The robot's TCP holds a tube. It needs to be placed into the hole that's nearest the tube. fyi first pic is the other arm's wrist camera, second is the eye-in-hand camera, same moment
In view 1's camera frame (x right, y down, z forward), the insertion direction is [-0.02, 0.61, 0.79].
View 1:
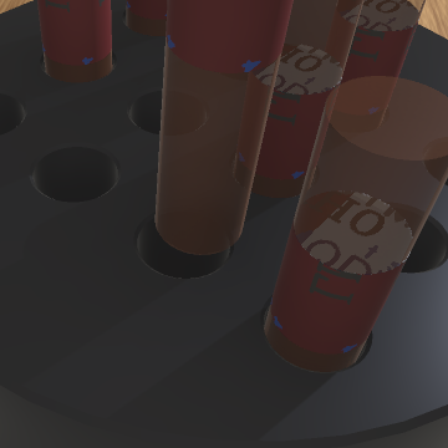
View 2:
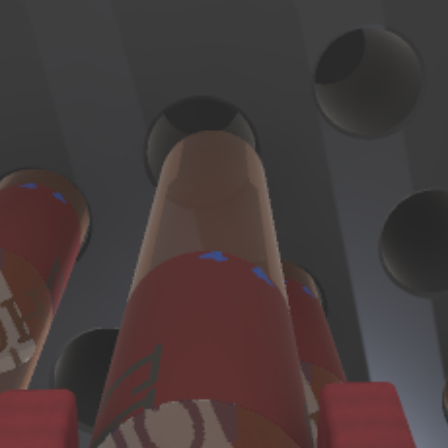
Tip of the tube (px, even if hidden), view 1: (198, 224)
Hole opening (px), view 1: (183, 240)
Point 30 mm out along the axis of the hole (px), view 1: (192, 148)
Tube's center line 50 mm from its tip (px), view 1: (222, 53)
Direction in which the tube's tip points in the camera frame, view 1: [-0.03, 0.58, 0.81]
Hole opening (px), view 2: (201, 153)
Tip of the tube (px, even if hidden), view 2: (212, 179)
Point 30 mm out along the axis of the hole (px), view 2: (202, 213)
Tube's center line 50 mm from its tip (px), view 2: (207, 318)
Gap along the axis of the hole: 1.7 mm
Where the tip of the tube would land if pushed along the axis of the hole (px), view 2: (212, 176)
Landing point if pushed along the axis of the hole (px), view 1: (198, 228)
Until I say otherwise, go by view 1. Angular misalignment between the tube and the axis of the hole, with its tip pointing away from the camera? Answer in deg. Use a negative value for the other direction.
2
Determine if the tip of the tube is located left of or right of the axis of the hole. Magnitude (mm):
Right, 3.4 mm
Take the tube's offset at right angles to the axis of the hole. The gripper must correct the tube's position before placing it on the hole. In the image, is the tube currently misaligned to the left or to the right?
To the right
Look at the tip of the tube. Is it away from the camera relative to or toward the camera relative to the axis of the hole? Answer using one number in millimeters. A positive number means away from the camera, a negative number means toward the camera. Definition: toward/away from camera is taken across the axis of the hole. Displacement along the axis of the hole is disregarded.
5.1
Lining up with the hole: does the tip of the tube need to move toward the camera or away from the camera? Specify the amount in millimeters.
Toward, 5.1 mm
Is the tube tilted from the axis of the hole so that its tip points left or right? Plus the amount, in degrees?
Left, 1°
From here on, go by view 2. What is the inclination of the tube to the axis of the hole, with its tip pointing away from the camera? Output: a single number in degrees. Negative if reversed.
0
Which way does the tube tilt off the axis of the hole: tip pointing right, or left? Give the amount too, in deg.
Right, 2°
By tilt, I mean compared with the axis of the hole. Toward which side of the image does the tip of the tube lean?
Right
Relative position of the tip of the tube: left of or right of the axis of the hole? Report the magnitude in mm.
Right, 2.3 mm
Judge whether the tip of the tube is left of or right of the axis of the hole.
Right
